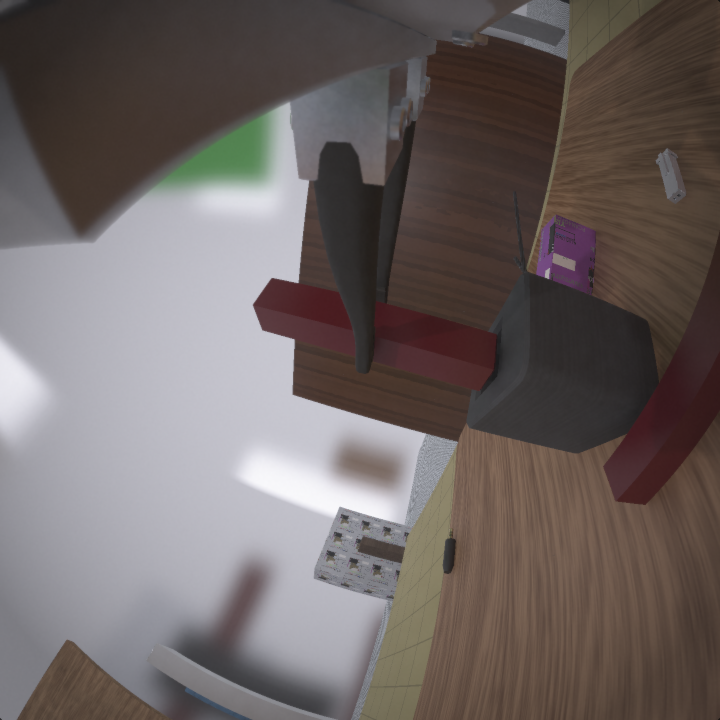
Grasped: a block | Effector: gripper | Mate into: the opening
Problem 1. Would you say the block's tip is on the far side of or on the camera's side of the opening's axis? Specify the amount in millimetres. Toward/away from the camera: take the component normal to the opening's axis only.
Camera's side, 15 mm

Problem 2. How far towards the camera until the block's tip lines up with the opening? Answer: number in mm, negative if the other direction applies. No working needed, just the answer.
-15

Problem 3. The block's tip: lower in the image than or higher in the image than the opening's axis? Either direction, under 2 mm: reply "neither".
neither

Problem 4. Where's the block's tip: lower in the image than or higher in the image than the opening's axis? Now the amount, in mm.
Lower, 1 mm

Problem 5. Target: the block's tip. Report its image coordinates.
[489, 363]

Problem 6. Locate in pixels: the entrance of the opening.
[488, 360]

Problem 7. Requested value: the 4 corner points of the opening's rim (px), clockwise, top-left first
[501, 321], [496, 373], [476, 396], [483, 349]

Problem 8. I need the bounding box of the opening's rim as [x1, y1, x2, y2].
[476, 321, 501, 396]

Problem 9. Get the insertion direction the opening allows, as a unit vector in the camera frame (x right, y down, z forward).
[0.95, 0.26, -0.15]

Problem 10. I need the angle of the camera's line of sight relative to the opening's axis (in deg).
76°

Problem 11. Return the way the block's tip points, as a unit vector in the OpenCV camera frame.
[0.95, 0.27, -0.17]

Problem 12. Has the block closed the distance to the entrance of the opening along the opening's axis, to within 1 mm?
No

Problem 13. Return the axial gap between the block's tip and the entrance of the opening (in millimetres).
3 mm

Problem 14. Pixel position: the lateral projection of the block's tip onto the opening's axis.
[481, 358]

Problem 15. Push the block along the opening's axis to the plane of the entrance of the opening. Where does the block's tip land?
[497, 365]
